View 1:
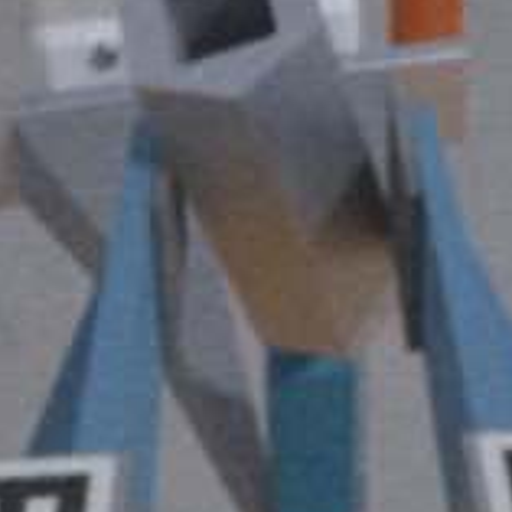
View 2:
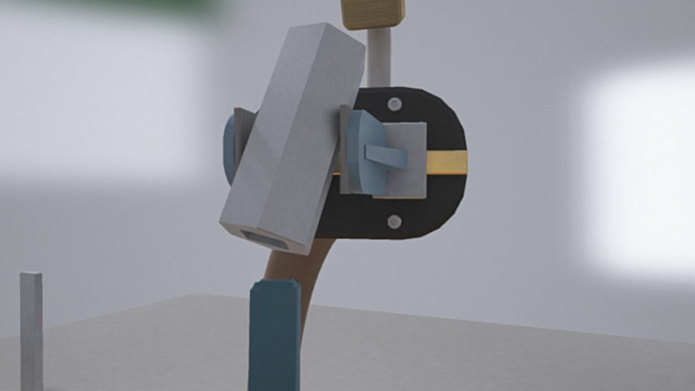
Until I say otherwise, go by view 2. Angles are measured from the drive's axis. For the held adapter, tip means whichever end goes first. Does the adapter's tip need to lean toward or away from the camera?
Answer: It needs to lean away from the camera.
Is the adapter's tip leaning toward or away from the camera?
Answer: It's leaning toward the camera.
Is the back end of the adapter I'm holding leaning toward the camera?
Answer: No.
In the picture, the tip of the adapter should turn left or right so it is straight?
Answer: right
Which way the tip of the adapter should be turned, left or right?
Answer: It should be turned to the right.
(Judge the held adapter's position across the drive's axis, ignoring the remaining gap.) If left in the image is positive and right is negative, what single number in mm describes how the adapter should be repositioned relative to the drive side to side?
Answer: -2.4 mm
